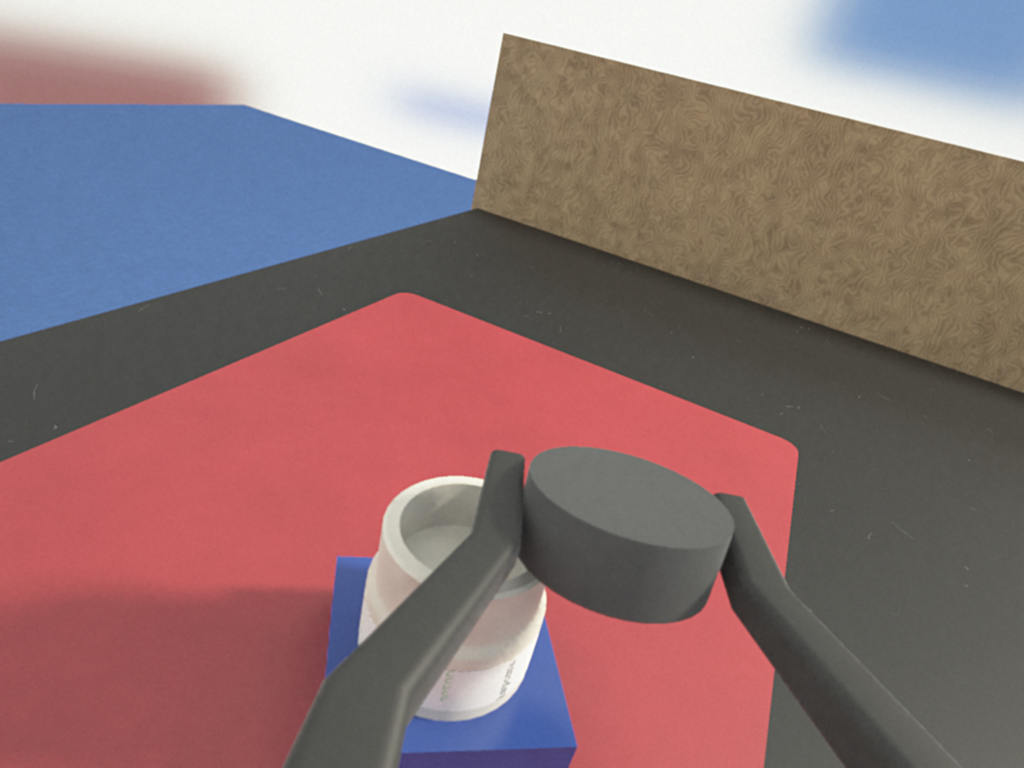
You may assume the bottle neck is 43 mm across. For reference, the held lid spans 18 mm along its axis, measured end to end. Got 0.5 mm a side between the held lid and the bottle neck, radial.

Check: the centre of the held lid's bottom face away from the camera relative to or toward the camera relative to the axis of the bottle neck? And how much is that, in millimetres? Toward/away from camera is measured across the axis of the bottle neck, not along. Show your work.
Leading end at (609, 558), bottle neck at (471, 529)
Gap along the axis ≈ 4.9 mm
Pushed straight on, it lands at (603, 573)
Its miss has a component of 0.3 px toward the camera
Scale that way ≈ 2.79 px/mm
Offset = 0.3 / 2.79 = 0.1 mm
=> 0.1 mm toward
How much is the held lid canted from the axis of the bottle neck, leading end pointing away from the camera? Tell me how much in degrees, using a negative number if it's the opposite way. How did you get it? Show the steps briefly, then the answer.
If it were straight, the held lid would be seen about 50° from end-on
It's seen about 62° from end-on
Its top leans 62 - 50 = 12° away from the camera, so its leading end points toward the camera
=> -12
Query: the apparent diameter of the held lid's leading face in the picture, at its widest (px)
207
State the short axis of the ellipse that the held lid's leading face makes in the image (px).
98
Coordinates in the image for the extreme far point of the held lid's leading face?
(613, 515)
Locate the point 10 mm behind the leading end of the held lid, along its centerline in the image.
(620, 521)
